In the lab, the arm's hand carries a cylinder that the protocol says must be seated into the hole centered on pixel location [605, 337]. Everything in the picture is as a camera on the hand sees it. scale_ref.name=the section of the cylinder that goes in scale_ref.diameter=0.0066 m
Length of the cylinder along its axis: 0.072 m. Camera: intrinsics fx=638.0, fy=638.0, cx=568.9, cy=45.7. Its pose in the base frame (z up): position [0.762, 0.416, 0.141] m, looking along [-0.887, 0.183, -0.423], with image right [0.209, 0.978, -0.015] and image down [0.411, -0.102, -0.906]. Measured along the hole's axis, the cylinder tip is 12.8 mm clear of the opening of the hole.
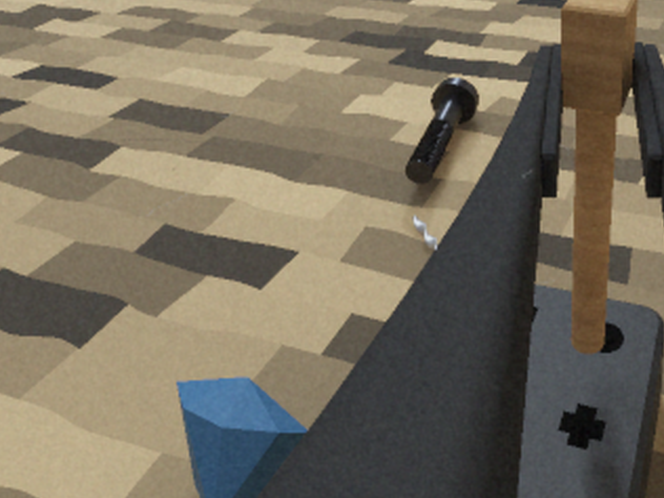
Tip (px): (587, 339)
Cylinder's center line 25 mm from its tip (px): (591, 243)
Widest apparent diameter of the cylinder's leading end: 33 px
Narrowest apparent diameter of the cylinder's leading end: 28 px
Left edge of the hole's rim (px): (587, 337)
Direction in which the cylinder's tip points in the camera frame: [-0.01, 0.89, 0.45]
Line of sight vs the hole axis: 40 deg
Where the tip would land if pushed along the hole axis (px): (587, 384)
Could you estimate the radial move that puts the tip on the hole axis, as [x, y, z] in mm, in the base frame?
[-10.2, 6.5, 0.0]
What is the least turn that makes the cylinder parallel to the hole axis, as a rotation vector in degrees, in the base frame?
[1, -2, 0]
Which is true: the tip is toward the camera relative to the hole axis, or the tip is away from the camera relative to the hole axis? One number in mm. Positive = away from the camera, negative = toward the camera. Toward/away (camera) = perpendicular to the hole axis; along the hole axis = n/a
-11.5
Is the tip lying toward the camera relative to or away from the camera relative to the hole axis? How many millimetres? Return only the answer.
11.5 mm toward
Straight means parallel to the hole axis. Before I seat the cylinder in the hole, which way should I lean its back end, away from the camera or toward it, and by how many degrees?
Away from the camera, by 2 degrees.
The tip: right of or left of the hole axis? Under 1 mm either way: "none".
Left
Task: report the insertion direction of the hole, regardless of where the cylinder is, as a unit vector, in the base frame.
[0.00, 0.00, -1.00]
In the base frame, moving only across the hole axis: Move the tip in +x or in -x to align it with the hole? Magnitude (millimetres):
10.2 mm -x
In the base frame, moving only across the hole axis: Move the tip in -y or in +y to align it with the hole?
+y
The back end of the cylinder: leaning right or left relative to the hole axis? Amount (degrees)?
2 deg right
